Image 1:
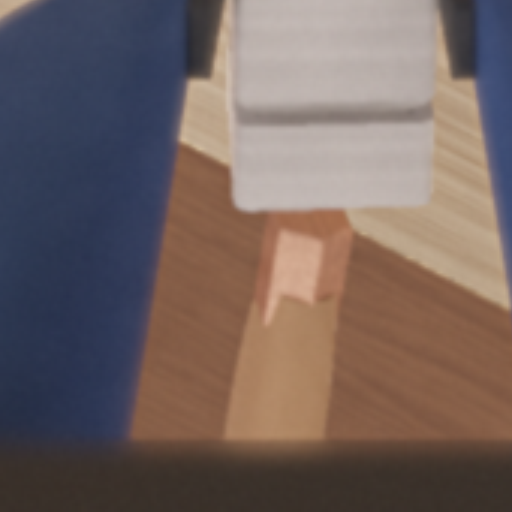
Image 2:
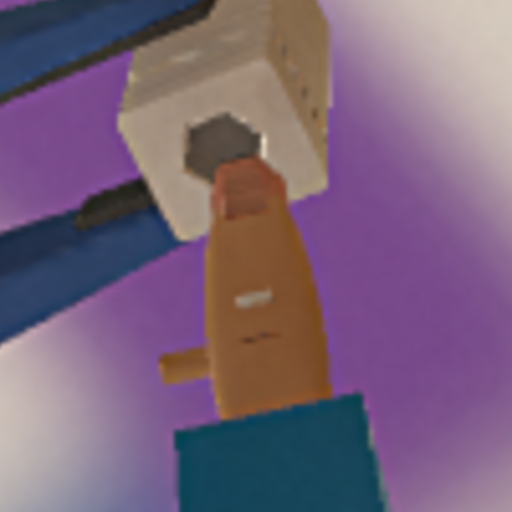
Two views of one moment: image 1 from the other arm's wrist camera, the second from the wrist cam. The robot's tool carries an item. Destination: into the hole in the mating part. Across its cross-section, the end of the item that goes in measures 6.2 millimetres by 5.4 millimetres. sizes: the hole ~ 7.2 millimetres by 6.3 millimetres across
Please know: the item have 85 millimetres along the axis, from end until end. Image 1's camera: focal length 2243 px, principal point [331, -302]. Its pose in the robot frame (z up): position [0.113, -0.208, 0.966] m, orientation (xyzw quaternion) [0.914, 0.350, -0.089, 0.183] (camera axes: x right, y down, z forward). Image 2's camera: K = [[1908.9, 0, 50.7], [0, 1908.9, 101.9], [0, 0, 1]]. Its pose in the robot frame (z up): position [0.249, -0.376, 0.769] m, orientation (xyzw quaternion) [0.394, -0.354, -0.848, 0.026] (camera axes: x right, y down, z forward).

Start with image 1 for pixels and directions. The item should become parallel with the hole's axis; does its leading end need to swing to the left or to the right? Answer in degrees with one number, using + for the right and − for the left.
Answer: -7

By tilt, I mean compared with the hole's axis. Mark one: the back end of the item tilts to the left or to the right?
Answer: left

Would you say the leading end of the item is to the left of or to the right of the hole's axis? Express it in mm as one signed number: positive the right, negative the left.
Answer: -0.9

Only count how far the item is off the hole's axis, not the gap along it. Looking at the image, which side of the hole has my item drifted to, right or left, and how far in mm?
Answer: Left, 0.9 mm

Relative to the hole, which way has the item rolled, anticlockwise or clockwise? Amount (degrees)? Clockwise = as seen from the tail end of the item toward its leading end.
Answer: 11° clockwise

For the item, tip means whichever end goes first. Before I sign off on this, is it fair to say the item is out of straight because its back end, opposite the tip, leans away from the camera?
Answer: Yes

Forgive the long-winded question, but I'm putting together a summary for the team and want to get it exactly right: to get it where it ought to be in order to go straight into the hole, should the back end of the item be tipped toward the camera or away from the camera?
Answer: Toward

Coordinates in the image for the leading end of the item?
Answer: [311, 214]

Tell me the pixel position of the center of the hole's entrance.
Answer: [326, 151]

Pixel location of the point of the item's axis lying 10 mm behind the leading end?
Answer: [291, 328]

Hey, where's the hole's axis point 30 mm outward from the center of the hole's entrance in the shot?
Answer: [319, 509]

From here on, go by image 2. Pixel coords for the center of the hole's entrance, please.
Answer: [222, 152]

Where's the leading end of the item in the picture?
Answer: [246, 185]

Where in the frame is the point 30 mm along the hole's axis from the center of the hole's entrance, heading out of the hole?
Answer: [199, 343]

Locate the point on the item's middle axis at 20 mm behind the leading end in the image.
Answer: [265, 334]

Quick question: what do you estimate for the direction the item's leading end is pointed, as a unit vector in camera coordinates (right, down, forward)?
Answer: [0.02, -0.50, 0.87]

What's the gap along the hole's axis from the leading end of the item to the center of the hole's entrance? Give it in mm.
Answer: 6.4 mm

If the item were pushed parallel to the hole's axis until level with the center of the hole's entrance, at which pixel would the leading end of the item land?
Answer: [250, 150]

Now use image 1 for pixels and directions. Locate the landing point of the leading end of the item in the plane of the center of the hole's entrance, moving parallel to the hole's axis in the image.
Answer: [313, 135]
